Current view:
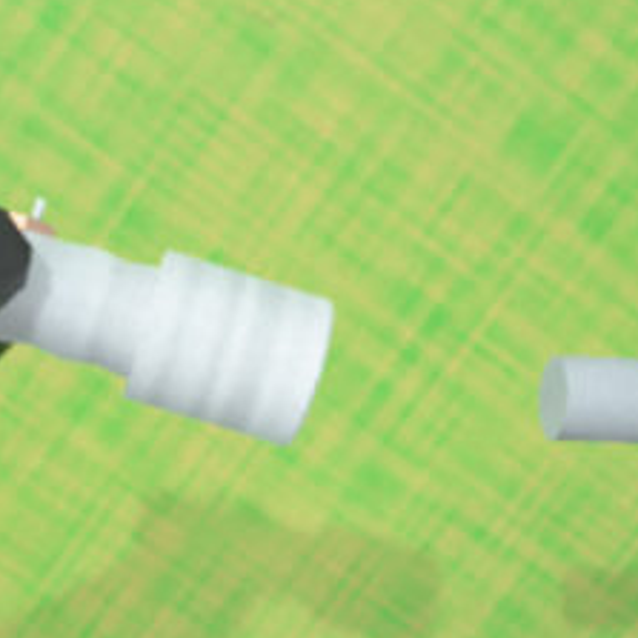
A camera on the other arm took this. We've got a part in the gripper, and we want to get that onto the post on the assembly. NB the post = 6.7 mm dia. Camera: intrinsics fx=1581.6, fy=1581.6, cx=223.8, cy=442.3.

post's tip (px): (553, 397)
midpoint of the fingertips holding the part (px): (15, 266)
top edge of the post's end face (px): (555, 355)
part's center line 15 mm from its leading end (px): (118, 316)
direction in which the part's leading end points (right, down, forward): [0.95, 0.29, 0.10]
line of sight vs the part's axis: 82°
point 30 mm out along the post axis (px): (175, 383)
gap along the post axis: 20 mm
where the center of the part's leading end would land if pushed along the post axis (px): (568, 385)

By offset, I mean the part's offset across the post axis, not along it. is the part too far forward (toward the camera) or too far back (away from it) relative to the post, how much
too far forward, 3 mm

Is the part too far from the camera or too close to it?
Too close to the camera, by 3 mm.

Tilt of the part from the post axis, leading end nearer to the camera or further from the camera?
nearer

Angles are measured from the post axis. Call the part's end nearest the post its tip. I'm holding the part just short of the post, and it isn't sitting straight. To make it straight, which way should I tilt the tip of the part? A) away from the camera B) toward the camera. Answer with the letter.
A

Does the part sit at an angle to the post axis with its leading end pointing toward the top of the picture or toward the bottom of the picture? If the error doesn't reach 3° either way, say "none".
down

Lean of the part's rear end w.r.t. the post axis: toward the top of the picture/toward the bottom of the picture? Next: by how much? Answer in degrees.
15° up

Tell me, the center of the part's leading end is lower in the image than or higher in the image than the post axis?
higher

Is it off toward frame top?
Yes
